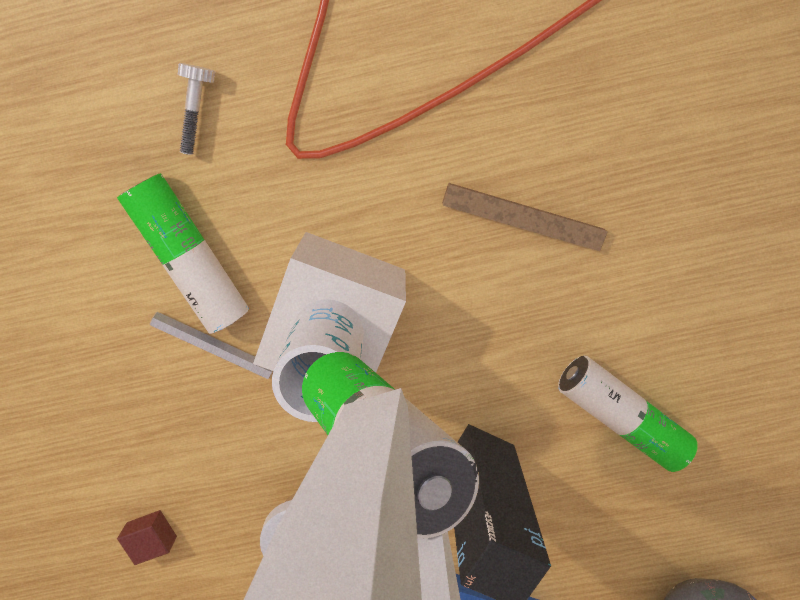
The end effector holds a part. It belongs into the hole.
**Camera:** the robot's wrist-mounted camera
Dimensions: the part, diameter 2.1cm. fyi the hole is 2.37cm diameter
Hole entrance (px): [314, 384]
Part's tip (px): [336, 385]
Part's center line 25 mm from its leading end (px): [363, 414]
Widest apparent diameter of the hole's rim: 71 px
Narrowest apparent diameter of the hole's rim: 63 px
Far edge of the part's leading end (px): [330, 419]
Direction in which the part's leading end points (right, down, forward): [-0.36, -0.18, 0.91]
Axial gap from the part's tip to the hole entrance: 24.6 mm
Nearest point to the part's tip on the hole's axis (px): [304, 420]
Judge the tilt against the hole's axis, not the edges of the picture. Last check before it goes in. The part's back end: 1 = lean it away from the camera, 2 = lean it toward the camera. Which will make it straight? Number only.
1
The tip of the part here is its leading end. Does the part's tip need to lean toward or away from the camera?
It needs to lean toward the camera.
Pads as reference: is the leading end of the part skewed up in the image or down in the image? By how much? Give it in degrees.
1° down
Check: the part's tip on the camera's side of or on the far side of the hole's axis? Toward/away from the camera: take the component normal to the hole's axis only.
Camera's side
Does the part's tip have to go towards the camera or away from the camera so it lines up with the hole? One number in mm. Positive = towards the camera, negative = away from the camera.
-13.6
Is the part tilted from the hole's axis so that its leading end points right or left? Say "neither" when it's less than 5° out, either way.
Left
